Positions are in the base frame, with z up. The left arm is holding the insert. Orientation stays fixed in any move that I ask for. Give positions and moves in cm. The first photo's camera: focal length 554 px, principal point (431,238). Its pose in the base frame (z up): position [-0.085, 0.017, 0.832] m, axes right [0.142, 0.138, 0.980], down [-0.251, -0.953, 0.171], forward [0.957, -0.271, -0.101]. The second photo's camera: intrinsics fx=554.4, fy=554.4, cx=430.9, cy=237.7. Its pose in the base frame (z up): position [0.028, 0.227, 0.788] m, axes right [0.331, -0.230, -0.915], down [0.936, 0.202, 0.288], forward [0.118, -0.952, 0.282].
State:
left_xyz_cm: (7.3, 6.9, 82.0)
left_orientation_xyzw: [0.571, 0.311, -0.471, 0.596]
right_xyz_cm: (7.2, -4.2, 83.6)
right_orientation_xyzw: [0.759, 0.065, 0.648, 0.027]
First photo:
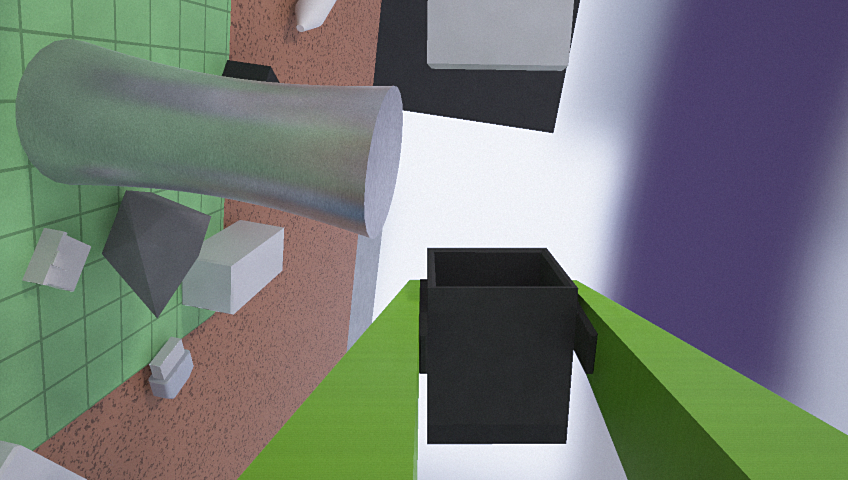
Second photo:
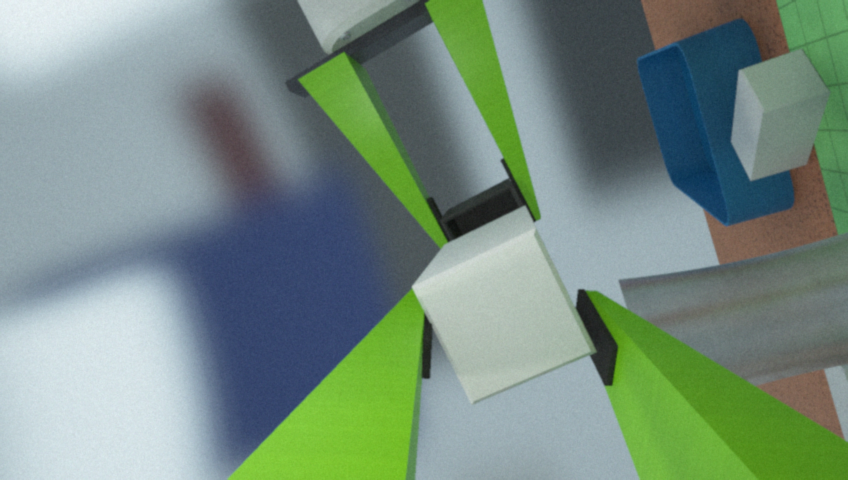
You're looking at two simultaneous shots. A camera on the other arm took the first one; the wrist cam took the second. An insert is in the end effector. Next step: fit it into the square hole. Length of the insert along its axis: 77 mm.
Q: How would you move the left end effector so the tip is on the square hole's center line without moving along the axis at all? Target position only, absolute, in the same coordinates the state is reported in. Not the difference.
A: (7.0, 6.9, 82.3)
